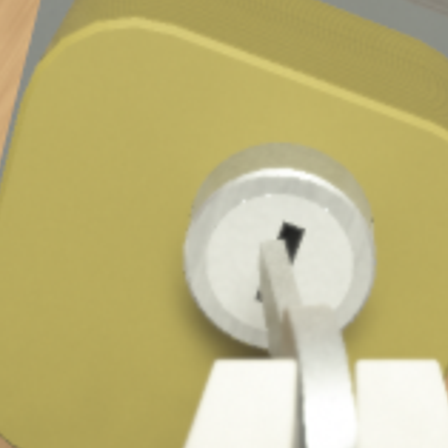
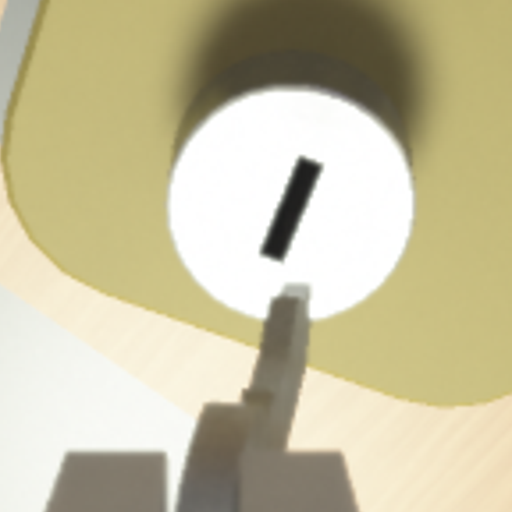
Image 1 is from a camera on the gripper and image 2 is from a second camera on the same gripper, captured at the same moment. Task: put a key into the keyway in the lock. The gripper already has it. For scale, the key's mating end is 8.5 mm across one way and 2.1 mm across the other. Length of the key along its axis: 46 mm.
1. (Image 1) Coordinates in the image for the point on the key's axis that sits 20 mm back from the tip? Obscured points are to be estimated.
(293, 360)

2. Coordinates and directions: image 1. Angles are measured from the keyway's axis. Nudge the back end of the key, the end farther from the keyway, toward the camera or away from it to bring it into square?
Away from it

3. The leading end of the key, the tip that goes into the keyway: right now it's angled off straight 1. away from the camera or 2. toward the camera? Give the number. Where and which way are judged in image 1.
1

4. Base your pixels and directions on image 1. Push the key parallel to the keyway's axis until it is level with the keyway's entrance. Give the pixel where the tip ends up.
(272, 236)

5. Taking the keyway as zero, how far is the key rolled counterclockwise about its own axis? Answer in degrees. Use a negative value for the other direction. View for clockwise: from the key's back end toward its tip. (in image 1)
21

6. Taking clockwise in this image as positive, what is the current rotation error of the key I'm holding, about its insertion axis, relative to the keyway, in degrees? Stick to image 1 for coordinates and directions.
-21°

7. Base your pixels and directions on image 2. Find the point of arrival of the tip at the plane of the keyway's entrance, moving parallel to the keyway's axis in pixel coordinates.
(297, 246)

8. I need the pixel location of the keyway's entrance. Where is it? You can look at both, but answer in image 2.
(290, 210)

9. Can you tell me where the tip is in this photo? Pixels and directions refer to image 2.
(298, 296)

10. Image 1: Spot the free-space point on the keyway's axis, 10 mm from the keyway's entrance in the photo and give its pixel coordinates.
(277, 306)

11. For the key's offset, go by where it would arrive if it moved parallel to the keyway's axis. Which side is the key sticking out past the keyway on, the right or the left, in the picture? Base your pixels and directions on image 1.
left

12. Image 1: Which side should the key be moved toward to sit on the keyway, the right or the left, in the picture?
right

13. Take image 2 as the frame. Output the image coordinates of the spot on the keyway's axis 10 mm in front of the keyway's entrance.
(290, 263)

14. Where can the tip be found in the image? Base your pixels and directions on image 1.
(270, 273)

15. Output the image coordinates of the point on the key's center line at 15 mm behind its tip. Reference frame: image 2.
(270, 399)

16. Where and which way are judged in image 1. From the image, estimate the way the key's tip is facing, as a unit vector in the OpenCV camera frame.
[-0.14, -0.51, 0.85]

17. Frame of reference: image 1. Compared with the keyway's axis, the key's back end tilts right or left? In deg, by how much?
7° right

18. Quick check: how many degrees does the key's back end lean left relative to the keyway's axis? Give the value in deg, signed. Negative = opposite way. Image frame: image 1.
-7

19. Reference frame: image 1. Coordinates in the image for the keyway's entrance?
(279, 264)

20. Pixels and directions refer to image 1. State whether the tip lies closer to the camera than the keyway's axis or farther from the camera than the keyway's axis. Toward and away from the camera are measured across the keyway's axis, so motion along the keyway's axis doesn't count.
Closer

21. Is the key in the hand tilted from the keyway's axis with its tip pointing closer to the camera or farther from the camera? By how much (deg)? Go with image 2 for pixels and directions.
2° closer
